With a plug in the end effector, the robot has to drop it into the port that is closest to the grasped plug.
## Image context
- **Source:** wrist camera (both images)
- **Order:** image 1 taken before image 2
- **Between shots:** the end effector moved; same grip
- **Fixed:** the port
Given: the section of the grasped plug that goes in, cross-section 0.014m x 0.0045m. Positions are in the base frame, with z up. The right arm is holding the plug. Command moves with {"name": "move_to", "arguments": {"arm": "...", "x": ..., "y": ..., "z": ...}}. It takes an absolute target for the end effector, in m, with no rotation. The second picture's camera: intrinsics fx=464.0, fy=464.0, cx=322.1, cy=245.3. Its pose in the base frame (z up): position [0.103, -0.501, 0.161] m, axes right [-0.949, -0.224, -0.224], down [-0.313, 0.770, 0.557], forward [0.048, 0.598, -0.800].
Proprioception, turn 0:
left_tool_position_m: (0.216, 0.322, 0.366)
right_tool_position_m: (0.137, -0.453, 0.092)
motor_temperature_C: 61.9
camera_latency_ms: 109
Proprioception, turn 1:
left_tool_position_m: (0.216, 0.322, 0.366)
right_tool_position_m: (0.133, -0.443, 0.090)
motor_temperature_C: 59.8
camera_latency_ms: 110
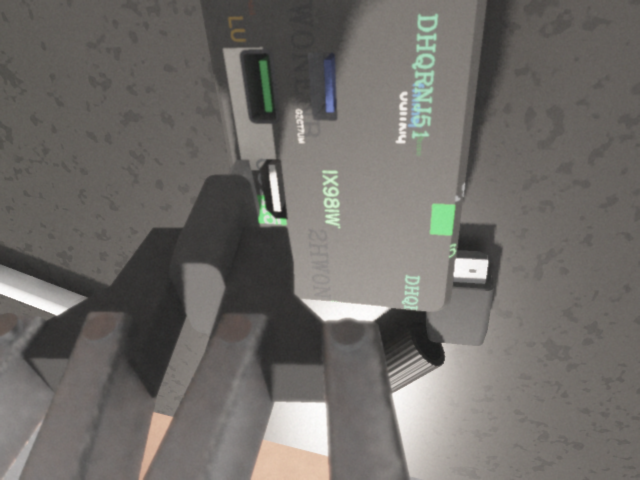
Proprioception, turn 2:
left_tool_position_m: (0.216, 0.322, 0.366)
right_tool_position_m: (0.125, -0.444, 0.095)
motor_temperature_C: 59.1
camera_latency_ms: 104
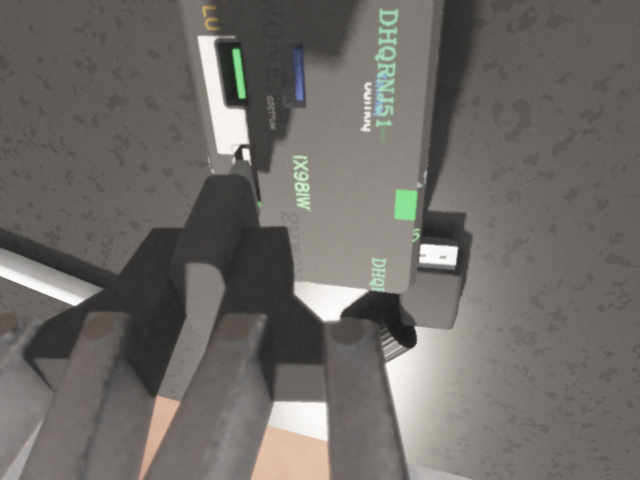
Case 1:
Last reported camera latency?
104 ms
